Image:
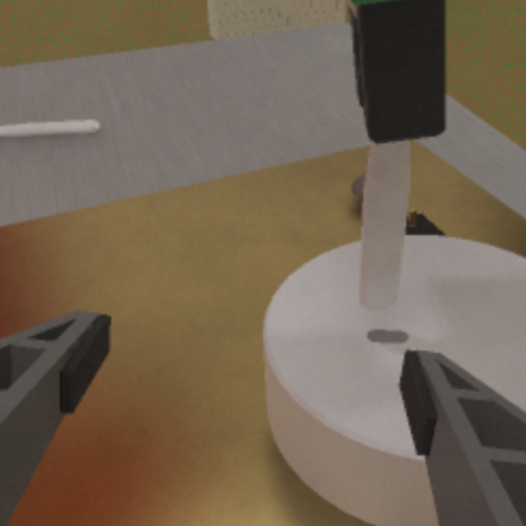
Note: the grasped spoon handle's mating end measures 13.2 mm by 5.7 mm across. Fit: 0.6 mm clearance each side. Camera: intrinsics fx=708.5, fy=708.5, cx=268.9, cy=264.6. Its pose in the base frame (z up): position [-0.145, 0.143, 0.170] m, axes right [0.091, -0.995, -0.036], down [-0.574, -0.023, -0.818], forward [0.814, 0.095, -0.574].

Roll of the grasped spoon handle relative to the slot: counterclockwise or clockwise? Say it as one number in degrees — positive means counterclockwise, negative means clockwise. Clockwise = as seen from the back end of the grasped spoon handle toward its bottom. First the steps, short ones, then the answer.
Across its bottom, its midline runs from [366, 308] to [389, 305]
Matched to the slot, that would run from [366, 306] to [390, 306]
So it's rolled about 13° counterclockwise
So: 13

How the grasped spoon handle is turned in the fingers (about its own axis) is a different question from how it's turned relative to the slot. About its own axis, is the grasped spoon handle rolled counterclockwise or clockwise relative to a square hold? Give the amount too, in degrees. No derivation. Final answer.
8° counterclockwise

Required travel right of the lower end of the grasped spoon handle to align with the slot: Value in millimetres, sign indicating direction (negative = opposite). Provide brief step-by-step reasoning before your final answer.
Bottom at [378, 306], slot at [387, 336]
Gap along the axis ≈ 12.3 mm
Pushed straight in, it lands at [376, 334]
Its miss has a component of 11.6 px left
Scale that way ≈ 2.97 px/mm
Offset = 11.6 / 2.97 = 3.9 mm
So: 3.9

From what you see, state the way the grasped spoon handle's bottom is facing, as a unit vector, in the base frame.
[0.16, -0.01, -0.99]

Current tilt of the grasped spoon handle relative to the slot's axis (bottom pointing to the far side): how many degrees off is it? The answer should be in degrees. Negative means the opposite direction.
9

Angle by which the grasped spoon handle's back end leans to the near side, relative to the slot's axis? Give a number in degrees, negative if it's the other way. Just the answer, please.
9

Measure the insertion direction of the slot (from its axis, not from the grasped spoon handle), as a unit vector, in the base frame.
[0.00, 0.00, -1.00]

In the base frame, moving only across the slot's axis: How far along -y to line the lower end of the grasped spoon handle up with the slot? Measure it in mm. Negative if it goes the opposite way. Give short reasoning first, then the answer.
Move right ≈ 3.9 mm, along [-0.08, -1.00, 0.00]
Move to the far side ≈ -0.2 mm, along [1.00, -0.08, 0.00]
y: 3.9 × -1.0 + -0.2 × -0.08 = -3.9 mm
So: 3.9

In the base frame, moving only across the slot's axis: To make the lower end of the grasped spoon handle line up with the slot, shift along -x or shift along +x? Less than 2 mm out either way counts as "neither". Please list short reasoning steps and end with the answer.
Move right ≈ 3.9 mm, along [-0.08, -1.00, 0.00]
Move to the far side ≈ -0.2 mm, along [1.00, -0.08, 0.00]
x: 3.9 × -0.08 + -0.2 × 1.0 = -0.5 mm
So: neither

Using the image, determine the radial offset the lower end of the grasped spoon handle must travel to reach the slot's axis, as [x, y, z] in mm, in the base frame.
[-0.5, -3.9, 0.0]
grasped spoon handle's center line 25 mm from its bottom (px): [382, 251]
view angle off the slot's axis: 49°
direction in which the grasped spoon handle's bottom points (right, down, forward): [0.06, 0.72, 0.69]
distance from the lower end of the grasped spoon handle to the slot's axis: 3.9 mm
